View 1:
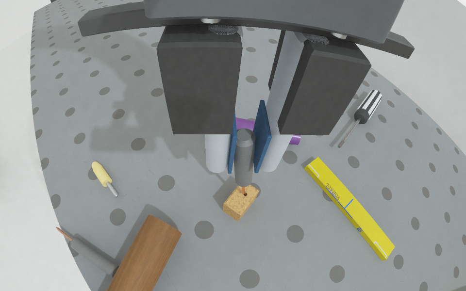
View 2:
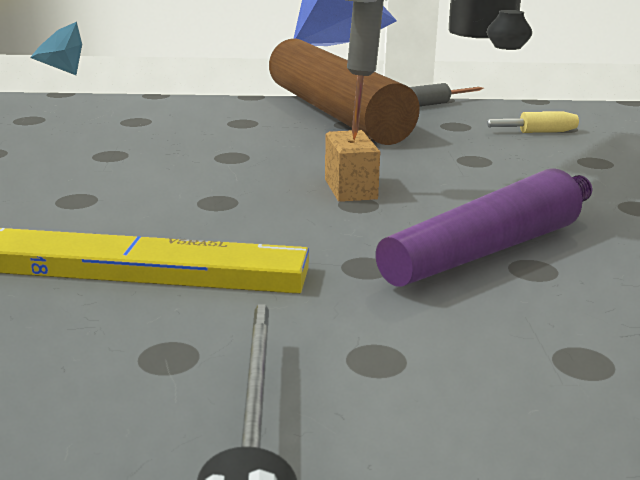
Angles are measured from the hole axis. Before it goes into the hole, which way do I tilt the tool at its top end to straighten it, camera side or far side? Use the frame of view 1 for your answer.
Far side

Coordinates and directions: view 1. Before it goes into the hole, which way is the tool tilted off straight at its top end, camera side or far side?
Camera side

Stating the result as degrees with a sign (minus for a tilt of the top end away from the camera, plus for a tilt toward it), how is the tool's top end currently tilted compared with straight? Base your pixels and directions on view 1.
+2.5°

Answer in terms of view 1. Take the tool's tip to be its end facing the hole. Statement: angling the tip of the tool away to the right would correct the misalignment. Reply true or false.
false

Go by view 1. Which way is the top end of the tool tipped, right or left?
It's tipped left.

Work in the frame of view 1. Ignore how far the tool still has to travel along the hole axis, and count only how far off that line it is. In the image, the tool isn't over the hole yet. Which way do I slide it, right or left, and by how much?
Right, 1 mm
